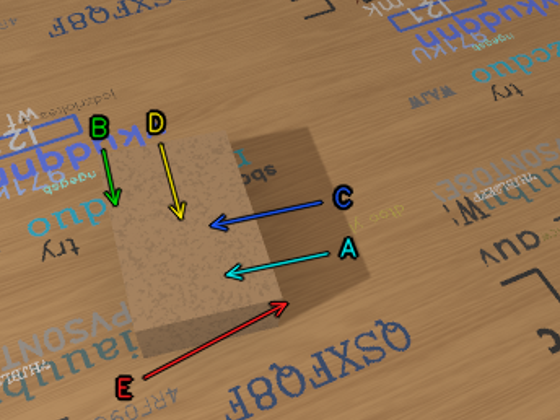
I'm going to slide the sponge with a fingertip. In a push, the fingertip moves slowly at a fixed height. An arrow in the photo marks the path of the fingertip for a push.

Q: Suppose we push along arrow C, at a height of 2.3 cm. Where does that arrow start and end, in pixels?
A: From (320, 202) to (212, 225)

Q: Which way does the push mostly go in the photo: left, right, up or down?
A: left

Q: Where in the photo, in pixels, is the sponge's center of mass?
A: (186, 239)

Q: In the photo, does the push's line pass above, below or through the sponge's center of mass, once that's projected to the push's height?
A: Through it

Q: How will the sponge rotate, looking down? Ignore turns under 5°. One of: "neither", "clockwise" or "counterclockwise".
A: neither
